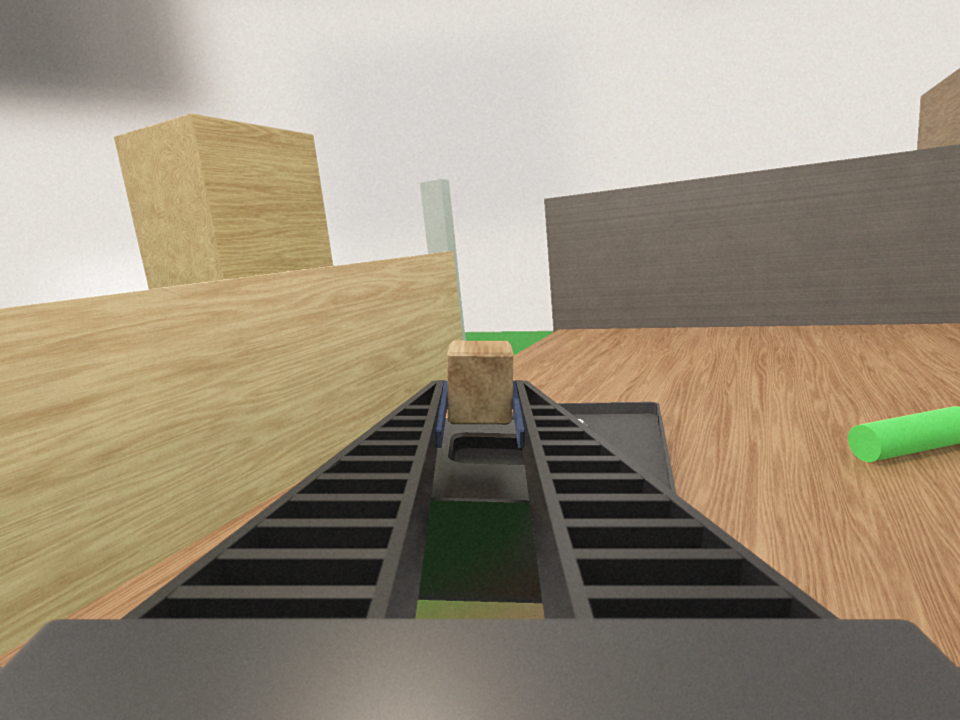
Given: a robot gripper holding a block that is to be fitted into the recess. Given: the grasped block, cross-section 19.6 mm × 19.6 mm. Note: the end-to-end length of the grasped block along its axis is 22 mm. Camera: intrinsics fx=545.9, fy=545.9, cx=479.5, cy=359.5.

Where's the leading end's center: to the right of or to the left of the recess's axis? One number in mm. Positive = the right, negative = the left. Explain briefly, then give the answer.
Leading end at [479, 415], recess at [491, 447]
Gap along the axis ≈ 11.3 mm
Pushed straight in, it lands at [478, 448]
Its miss has a component of 12.6 px to the left
Scale that way ≈ 3.11 px/mm
Offset = 12.6 / 3.11 = 4.1 mm
Answer: -4.1

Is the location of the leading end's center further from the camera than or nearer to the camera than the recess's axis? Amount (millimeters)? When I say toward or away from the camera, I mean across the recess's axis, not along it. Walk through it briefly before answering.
Leading end at [479, 415], recess at [491, 447]
Gap along the axis ≈ 11.3 mm
Pushed straight in, it lands at [478, 448]
Its miss has a component of 1.8 px nearer to the camera
Scale that way ≈ 1.16 px/mm
Offset = 1.8 / 1.16 = 1.6 mm
Answer: nearer, 1.6 mm

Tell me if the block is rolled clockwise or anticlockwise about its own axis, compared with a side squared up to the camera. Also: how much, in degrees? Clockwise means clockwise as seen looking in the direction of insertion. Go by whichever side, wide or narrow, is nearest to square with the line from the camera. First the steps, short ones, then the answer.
Across its leading end, its midline runs from [451, 414] to [507, 415]
Square to the camera, that would run from [451, 414] to [507, 415]
So it's rolled about 0°
Answer: 0°

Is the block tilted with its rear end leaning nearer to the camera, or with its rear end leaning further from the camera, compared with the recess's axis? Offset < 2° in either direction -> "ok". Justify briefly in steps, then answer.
If it were straight, the block would be seen about 72° from end-on
It's seen about 71° from end-on
Its rear end leans 72 - 71 = 1° nearer to the camera, so its leading end points further from the camera
Answer: ok

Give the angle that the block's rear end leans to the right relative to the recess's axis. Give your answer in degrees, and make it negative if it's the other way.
-1

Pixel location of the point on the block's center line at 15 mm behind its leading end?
[480, 369]

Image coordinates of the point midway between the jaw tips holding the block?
[480, 387]

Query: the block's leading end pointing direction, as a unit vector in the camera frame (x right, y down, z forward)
[-0.01, 0.97, 0.22]

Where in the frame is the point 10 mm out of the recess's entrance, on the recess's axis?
[492, 417]

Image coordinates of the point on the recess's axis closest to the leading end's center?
[492, 414]
